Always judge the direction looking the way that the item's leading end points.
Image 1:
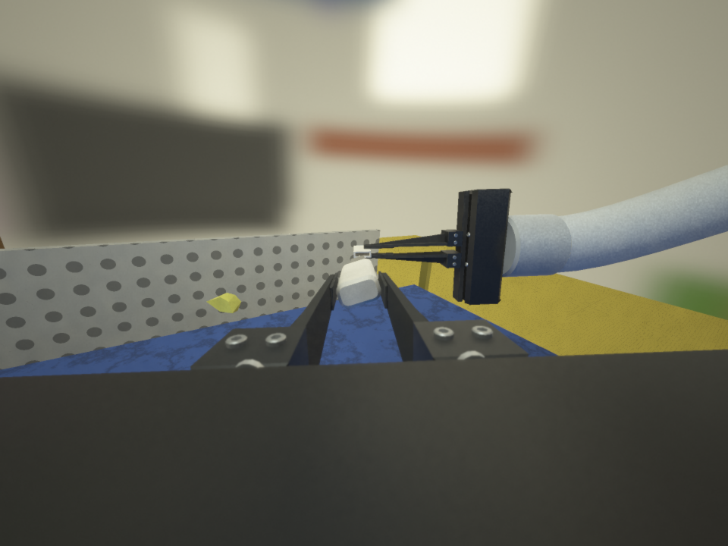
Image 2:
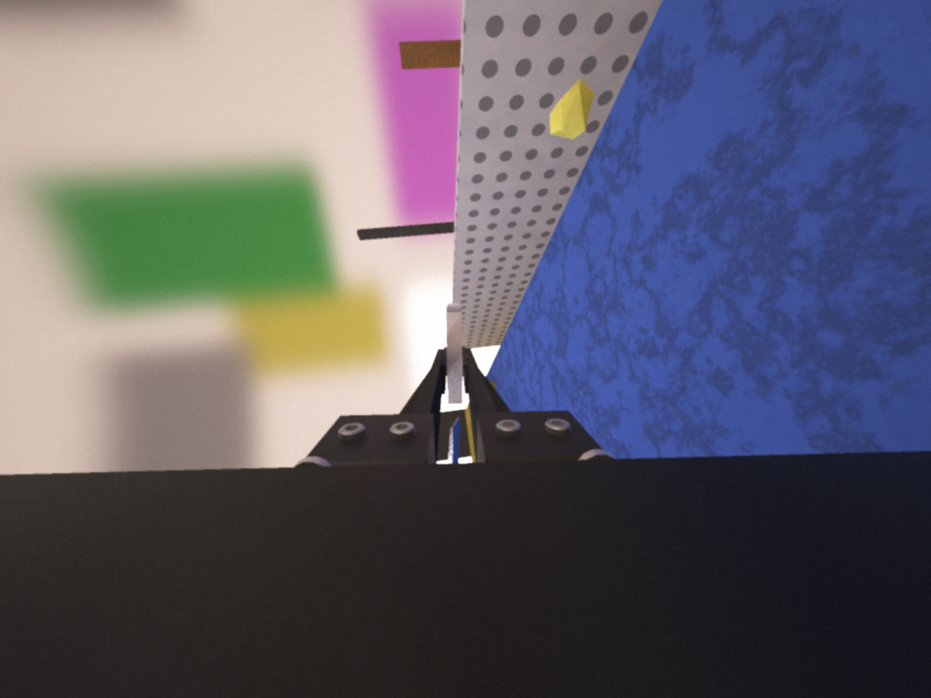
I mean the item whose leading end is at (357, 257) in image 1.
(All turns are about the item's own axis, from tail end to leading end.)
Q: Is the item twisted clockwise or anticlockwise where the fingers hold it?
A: Anticlockwise
